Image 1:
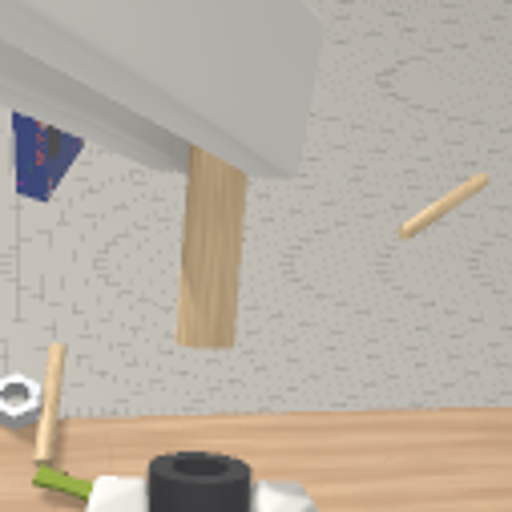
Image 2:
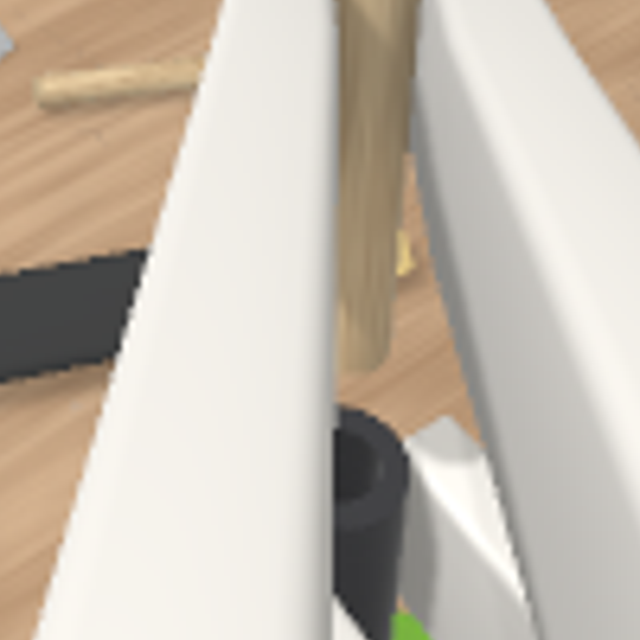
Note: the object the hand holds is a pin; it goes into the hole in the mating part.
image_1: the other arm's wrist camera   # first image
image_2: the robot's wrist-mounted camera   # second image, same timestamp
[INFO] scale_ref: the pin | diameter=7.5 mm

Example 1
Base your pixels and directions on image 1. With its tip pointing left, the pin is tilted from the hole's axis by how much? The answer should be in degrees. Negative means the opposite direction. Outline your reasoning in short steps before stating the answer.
Tip at (204, 344)
20 mm back along its center line: (216, 185)
If it were straight, that would be at (211, 185)
The difference has a component of 5.1 px right
At about 8.13 px/mm, that's 5.1 / 8.13 = 0.6 mm
Its tail end leans asin(0.6 / 20) = 2° that way, so its tip points left
Answer: 2
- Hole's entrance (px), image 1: (199, 466)
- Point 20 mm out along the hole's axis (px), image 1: (206, 313)
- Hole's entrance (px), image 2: (337, 464)
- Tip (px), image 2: (348, 342)
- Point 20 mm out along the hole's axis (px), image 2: (350, 310)
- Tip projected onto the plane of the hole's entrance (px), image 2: (337, 465)
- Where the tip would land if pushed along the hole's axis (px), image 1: (199, 467)
